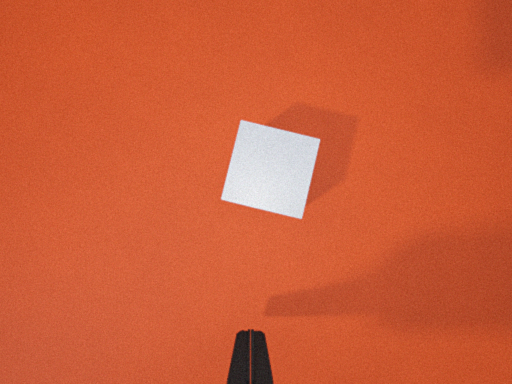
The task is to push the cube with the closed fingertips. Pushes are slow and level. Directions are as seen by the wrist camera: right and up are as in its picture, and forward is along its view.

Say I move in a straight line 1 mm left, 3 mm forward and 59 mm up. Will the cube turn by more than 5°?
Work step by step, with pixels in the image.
The push goes from (250, 336) to (248, 191).
In the image, it goes mostly up.
The center of mass is at (268, 173).
The push's line passes left of the center of mass.
Pushing up, left of the center of mass, turns it clockwise.
Answer: Yes

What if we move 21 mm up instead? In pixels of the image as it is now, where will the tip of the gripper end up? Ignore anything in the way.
(250, 285)

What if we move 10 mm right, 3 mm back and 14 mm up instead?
(275, 305)
